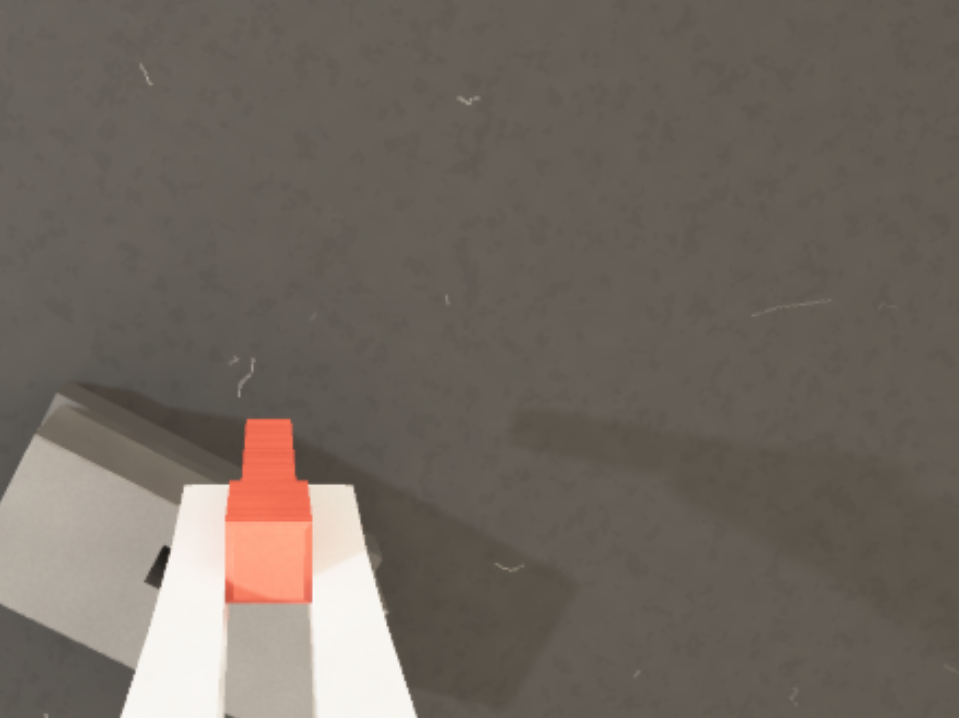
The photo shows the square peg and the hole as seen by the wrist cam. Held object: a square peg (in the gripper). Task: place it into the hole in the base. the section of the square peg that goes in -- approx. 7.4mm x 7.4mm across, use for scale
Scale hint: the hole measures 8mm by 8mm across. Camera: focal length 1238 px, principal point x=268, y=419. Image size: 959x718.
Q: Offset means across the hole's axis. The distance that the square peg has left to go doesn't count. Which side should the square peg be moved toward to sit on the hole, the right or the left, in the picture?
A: left
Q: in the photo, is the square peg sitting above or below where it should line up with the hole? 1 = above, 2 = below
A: 1
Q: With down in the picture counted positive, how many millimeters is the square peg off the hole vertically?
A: -26.4 mm
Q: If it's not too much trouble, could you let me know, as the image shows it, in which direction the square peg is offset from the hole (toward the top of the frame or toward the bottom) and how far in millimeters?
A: Toward the top of the frame, 26.4 mm
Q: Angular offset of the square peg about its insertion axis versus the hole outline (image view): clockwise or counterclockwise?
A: counterclockwise
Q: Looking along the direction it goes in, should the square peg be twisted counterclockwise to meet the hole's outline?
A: No.
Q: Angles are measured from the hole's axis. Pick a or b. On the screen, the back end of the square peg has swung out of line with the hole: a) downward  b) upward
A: a
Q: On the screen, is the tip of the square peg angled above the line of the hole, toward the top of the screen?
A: Yes
